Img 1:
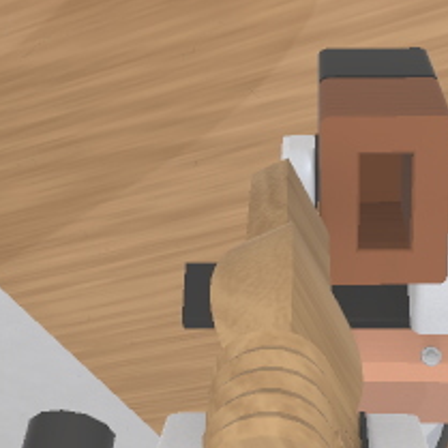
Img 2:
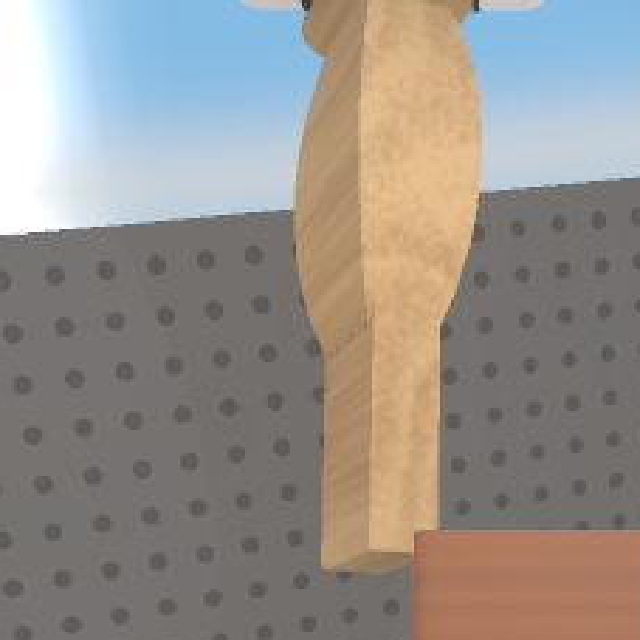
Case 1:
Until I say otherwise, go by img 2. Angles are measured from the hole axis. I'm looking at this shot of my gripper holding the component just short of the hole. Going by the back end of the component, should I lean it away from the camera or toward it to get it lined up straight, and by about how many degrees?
Away from the camera, 4.3°
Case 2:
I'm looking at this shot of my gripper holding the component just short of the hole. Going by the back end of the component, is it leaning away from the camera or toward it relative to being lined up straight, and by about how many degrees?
Toward the camera, 4.3°
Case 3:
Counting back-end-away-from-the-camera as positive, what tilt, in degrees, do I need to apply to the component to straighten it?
4.3 degrees
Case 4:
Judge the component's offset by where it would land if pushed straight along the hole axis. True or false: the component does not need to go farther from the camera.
True
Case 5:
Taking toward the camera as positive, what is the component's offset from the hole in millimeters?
-1.7 mm
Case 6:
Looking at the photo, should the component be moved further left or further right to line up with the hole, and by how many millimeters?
Further right, 15.9 mm
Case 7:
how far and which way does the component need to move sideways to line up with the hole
15.9 mm right
